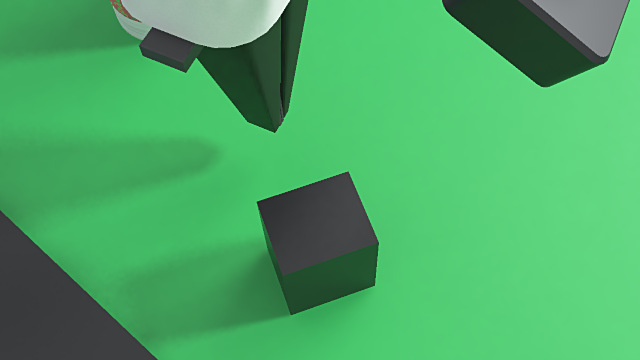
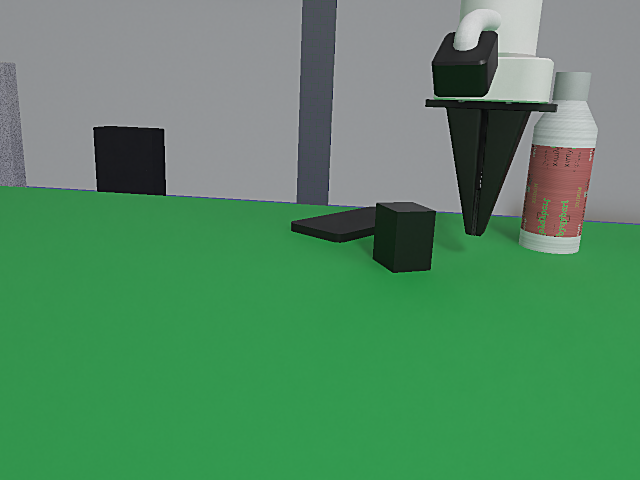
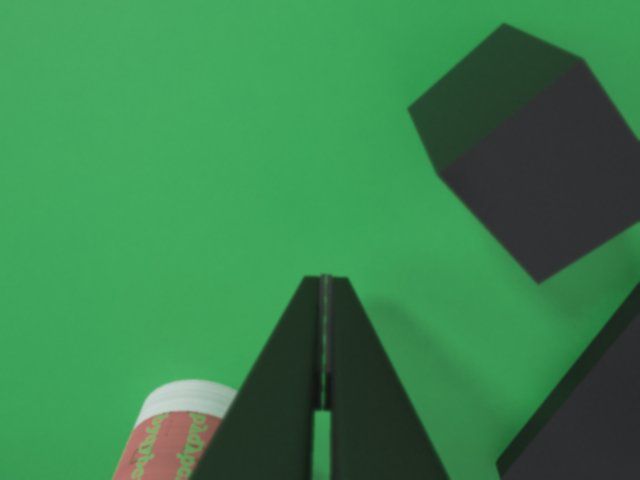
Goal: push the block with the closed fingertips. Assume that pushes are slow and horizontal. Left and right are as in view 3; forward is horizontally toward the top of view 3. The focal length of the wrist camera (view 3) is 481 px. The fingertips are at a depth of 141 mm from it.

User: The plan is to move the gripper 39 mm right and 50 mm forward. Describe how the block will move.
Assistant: It slides, and turns clockwise by about 35° (seen from above).

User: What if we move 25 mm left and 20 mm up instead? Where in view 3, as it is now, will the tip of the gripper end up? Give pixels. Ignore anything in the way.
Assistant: [229, 339]

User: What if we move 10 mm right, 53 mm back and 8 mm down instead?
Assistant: [353, 394]

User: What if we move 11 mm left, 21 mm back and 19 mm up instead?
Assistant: [284, 393]

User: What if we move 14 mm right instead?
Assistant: [374, 293]
